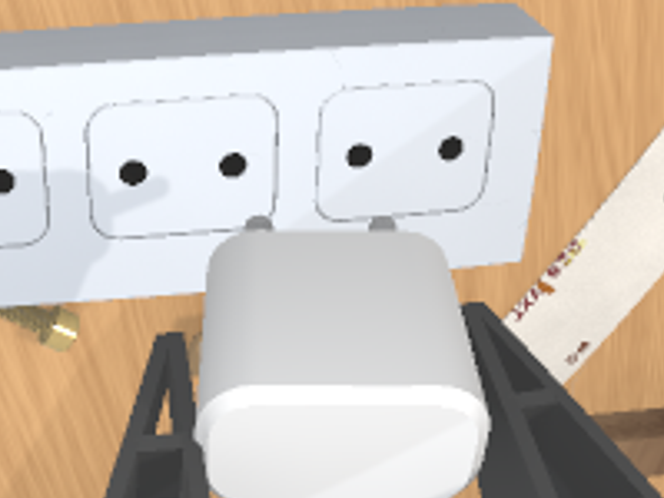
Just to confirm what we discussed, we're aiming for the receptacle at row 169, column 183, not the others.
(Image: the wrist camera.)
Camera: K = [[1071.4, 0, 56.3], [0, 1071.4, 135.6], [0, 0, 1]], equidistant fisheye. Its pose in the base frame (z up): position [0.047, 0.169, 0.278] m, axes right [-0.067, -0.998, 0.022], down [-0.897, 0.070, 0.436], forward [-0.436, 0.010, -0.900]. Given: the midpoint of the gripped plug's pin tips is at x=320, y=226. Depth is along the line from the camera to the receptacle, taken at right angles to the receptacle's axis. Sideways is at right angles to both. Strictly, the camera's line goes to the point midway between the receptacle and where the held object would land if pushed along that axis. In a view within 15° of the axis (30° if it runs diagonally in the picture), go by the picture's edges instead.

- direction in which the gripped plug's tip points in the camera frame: [0.16, -0.44, 0.88]
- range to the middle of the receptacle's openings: 20.2 cm
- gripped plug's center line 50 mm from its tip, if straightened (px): x=417, y=446
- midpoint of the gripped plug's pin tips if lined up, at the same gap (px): x=215, y=288
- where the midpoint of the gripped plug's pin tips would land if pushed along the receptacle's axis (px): x=269, y=115
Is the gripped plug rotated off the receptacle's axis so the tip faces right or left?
right
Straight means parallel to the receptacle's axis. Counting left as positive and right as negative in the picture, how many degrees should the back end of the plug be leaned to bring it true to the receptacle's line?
-10°
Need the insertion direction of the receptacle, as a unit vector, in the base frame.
[0.00, 0.00, -1.00]
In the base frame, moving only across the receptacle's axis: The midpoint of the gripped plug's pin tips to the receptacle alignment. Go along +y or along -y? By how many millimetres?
+y, 16.3 mm
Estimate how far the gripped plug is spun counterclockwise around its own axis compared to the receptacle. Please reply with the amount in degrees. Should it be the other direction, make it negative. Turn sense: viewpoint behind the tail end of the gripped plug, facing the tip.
0
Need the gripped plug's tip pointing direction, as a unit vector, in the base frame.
[0.00, -0.18, -0.98]
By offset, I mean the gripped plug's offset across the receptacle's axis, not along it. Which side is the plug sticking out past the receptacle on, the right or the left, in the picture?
right
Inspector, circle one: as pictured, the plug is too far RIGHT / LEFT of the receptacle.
Right
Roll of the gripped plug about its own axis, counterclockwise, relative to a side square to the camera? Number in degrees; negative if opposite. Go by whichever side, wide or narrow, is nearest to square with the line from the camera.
-8
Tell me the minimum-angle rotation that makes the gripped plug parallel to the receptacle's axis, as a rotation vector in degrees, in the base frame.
[10, 0, 0]
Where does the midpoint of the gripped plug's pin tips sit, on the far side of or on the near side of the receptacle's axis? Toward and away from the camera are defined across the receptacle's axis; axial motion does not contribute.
near side
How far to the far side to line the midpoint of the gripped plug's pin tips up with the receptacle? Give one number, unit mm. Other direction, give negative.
4.3
